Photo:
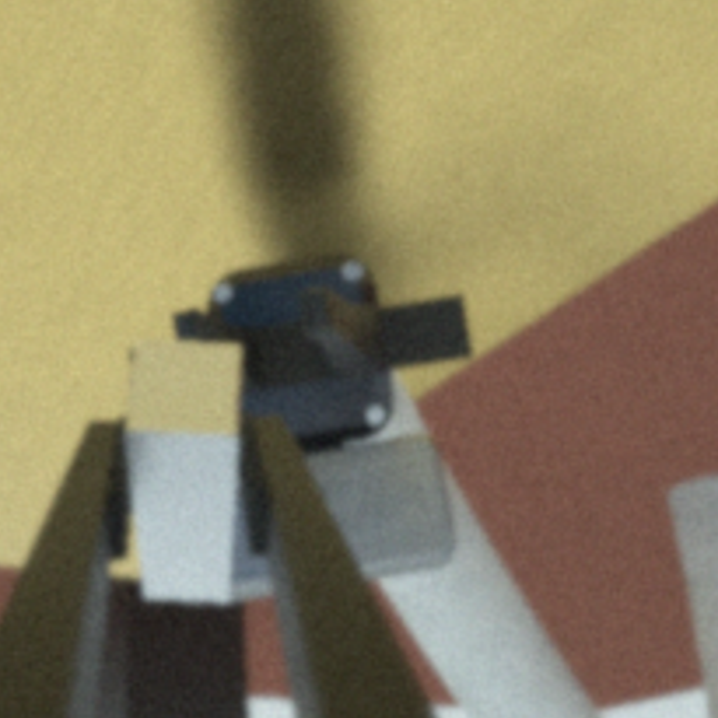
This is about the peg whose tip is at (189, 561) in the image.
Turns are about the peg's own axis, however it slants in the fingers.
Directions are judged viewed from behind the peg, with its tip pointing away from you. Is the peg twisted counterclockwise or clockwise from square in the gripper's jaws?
Clockwise
